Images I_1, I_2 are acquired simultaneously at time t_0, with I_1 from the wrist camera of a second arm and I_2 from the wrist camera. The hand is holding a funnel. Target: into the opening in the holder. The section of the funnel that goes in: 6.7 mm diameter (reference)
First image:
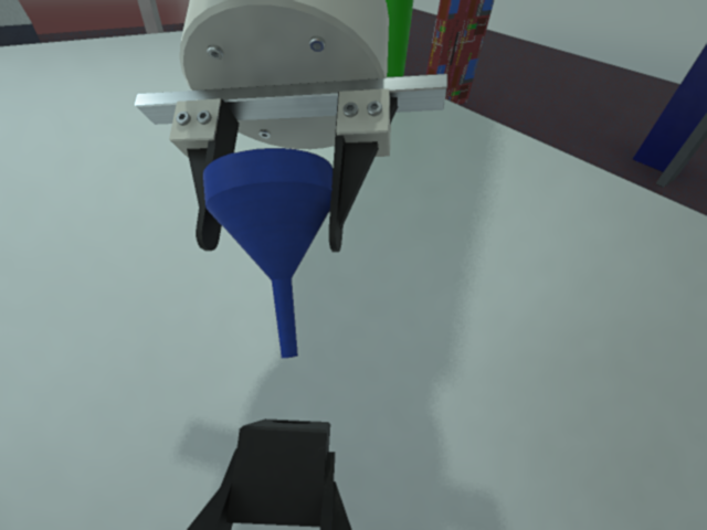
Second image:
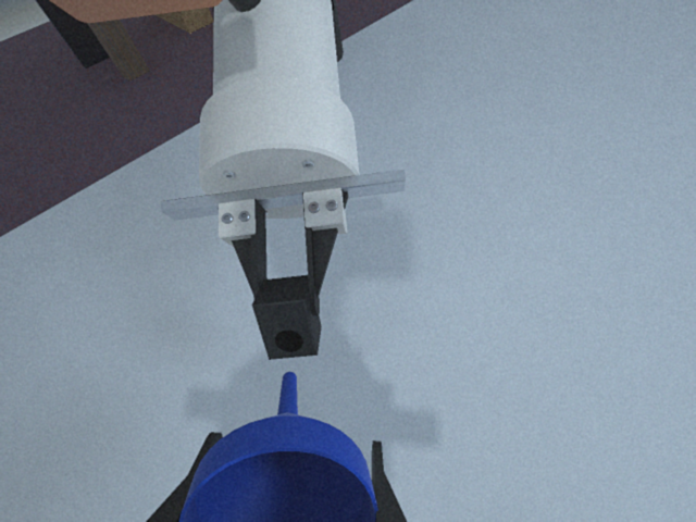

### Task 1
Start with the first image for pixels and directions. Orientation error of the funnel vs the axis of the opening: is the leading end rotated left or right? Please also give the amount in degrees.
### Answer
right, 12°
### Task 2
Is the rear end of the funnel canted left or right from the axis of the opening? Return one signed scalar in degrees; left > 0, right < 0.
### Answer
12
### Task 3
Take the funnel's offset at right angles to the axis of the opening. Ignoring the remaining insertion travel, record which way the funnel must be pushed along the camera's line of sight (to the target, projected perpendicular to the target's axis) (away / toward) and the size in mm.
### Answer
Toward, 2.3 mm
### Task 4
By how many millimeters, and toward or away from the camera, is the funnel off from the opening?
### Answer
2.3 mm away from the camera.
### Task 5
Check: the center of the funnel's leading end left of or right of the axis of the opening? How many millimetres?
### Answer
left, 2.7 mm
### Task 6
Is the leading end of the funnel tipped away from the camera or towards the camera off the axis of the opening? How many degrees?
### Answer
away, 11°
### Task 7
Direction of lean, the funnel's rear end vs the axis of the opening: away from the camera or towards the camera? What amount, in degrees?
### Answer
towards, 11°
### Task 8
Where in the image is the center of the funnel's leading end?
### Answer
(289, 357)
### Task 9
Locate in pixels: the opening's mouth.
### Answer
(292, 422)
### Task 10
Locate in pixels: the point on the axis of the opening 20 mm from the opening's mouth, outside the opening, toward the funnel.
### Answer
(298, 353)
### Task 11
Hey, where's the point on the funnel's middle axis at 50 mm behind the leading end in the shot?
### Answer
(273, 206)
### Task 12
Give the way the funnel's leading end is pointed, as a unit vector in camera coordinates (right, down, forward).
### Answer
[0.13, 0.99, -0.12]
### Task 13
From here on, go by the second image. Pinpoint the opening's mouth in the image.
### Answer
(289, 341)
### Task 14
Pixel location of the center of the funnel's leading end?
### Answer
(289, 377)
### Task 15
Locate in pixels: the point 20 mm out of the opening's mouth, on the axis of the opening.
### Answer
(280, 376)
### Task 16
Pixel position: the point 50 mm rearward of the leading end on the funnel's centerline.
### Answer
(283, 489)
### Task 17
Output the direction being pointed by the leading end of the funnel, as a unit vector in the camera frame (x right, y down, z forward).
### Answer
[-0.13, -0.24, 0.96]
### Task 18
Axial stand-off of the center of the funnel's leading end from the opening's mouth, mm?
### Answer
19.1 mm
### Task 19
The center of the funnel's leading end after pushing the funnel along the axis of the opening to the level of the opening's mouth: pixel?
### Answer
(296, 344)
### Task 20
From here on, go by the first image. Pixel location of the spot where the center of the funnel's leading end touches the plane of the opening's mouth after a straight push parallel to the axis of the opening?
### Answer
(283, 421)
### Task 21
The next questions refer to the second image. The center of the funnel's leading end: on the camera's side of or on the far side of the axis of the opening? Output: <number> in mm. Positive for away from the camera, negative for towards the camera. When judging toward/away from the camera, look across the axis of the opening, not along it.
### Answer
0.7
